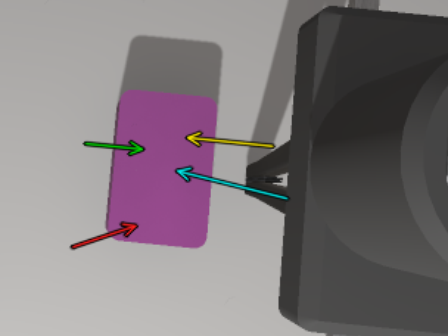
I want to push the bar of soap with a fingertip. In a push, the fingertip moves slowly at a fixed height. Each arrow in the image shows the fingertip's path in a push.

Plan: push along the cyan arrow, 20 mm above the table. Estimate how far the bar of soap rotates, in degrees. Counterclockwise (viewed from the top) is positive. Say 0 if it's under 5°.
0
